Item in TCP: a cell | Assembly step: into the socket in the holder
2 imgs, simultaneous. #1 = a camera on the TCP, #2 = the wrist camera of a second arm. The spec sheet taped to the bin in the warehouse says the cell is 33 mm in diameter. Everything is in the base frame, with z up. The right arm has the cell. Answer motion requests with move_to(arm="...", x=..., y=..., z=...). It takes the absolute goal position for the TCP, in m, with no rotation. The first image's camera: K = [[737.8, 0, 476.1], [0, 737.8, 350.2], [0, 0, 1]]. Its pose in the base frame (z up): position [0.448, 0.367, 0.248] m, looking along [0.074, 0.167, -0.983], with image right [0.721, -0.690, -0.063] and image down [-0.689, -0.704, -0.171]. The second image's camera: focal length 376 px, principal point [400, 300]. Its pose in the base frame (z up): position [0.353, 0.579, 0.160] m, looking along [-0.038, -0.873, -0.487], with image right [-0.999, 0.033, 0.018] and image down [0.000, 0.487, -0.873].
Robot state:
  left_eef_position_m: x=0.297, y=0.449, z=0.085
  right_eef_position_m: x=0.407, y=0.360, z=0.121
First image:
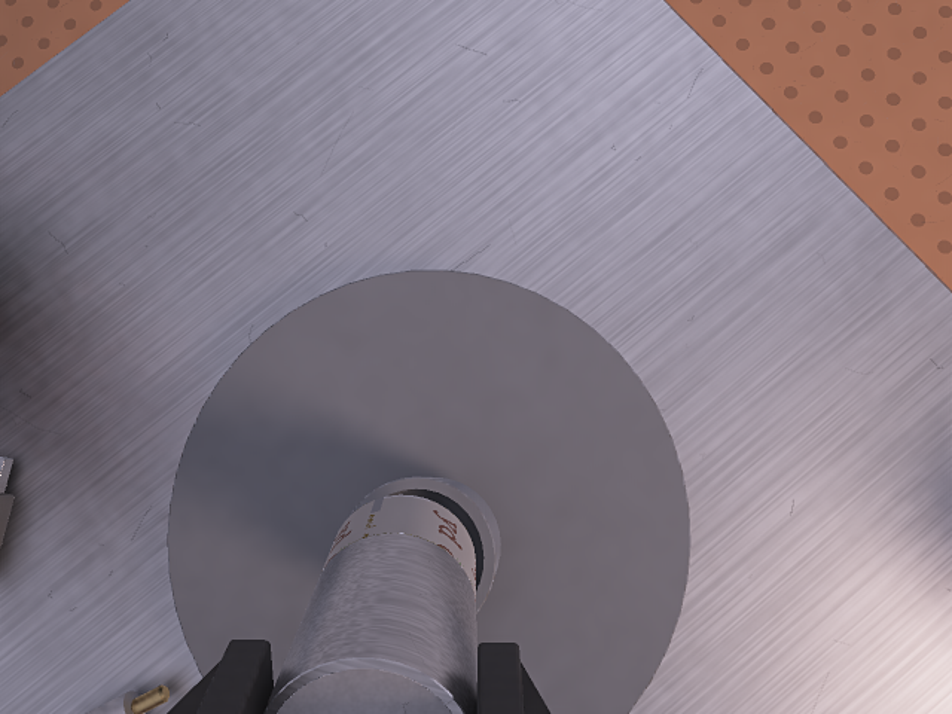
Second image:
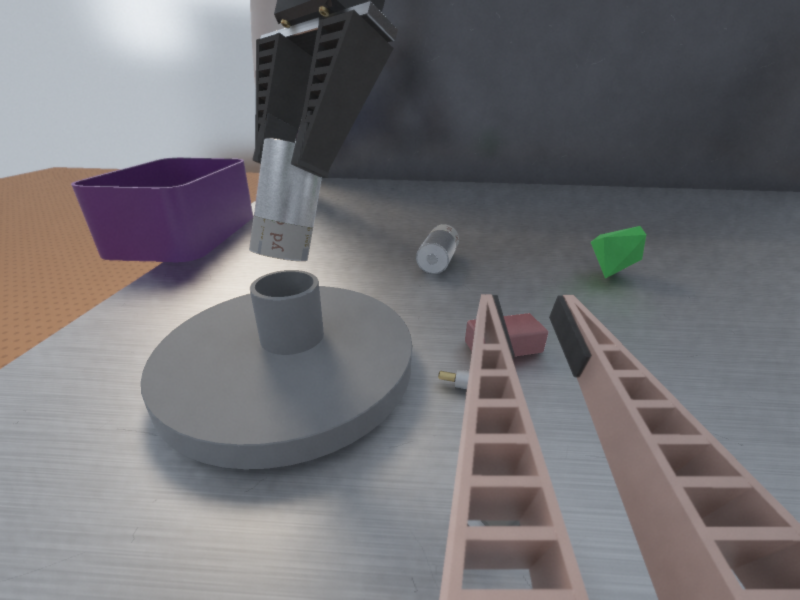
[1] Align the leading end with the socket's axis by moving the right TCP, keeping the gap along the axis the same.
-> move_to(arm="right", x=0.406, y=0.359, z=0.121)
